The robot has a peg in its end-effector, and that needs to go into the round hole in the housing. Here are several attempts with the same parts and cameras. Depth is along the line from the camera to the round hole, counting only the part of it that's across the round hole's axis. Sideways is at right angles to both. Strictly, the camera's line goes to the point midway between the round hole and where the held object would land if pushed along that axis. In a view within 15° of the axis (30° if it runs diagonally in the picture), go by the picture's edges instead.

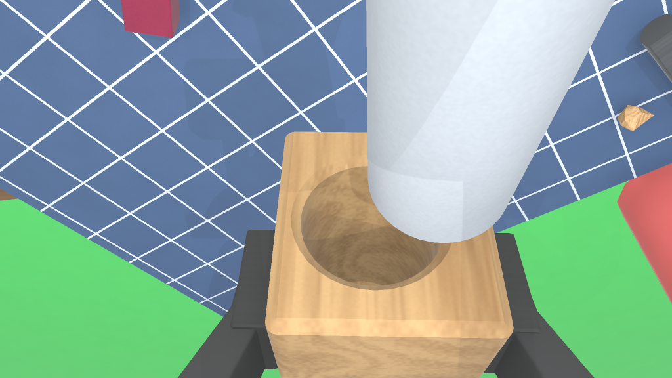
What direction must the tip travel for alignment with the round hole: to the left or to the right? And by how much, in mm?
Left, 13 mm
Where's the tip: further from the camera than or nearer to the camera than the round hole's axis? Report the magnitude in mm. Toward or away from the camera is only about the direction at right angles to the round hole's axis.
Further, 7 mm

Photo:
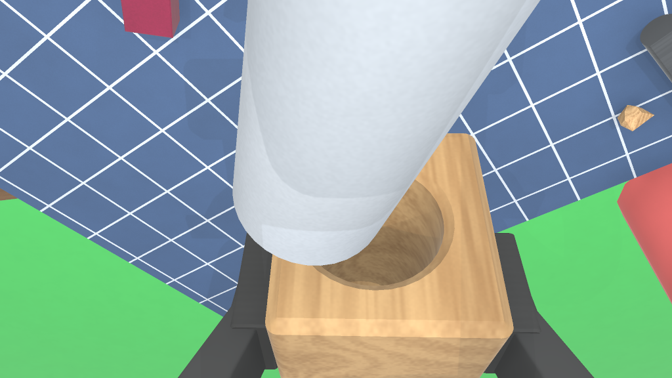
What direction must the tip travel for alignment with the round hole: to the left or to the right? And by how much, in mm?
Right, 13 mm
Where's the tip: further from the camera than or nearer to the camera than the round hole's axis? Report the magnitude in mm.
Nearer, 5 mm

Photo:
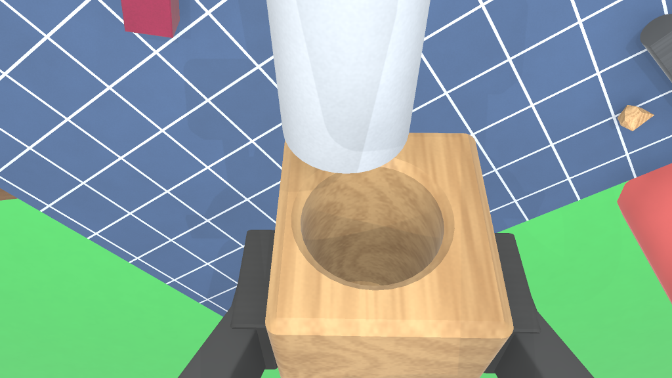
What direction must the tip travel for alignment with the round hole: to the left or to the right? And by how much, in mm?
Right, 7 mm
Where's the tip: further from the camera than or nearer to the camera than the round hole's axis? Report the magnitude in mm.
Further, 21 mm

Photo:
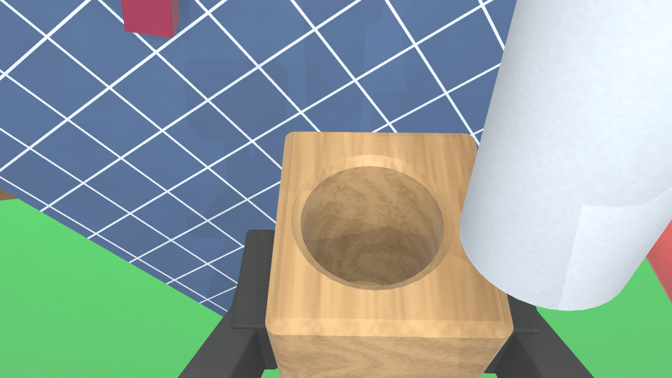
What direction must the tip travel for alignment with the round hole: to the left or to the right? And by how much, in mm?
Left, 33 mm
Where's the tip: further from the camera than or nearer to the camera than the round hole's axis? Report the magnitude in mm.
Nearer, 3 mm

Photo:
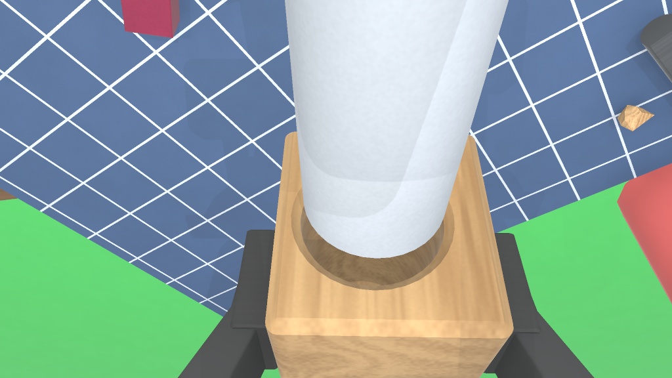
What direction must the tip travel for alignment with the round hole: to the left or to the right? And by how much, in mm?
0 mm
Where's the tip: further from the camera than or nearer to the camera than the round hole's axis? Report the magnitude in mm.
0 mm
